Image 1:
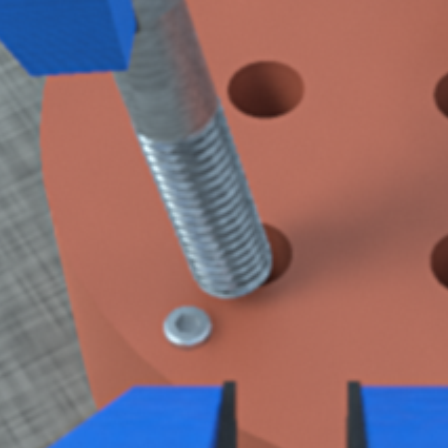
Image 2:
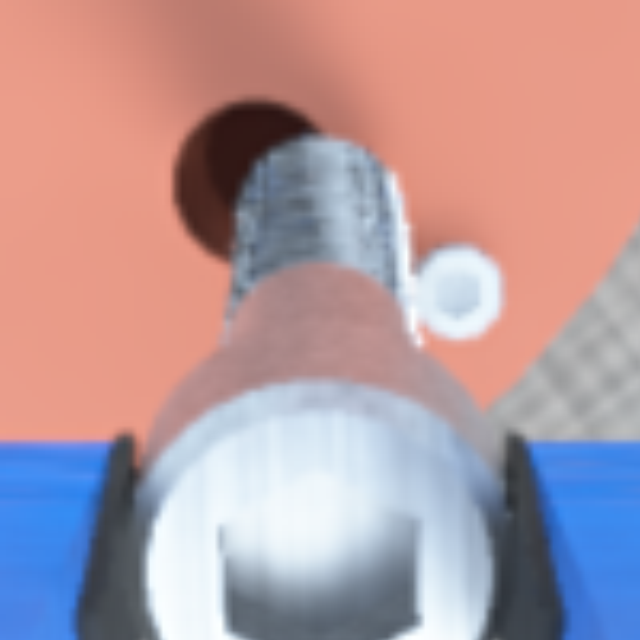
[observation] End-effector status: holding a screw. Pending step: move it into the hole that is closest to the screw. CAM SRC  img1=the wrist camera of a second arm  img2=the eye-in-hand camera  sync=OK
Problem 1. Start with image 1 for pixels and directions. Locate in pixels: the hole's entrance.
(251, 254)
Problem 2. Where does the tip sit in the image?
(233, 267)
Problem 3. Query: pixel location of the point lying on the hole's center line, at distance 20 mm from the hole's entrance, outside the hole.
(245, 166)
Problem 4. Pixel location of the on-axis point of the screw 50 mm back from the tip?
(143, 24)
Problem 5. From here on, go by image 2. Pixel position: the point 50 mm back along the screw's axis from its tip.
(320, 439)
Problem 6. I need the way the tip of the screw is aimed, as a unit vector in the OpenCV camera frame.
[0.00, -0.35, 0.94]
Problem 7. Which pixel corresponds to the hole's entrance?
(256, 184)
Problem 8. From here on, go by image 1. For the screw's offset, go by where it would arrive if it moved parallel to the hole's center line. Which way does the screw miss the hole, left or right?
left
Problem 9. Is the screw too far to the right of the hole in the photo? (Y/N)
N
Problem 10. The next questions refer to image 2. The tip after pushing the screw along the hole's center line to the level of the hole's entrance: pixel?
(320, 212)
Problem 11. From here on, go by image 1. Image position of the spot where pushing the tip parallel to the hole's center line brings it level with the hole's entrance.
(234, 278)
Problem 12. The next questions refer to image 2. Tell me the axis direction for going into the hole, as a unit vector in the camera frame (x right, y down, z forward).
[0.02, -0.18, 0.98]
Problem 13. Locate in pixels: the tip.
(320, 215)
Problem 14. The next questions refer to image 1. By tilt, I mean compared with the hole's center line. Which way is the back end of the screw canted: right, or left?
It's canted left.
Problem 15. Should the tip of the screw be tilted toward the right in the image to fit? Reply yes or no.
no
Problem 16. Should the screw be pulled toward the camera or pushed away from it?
pushed
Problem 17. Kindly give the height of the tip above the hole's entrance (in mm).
3 mm
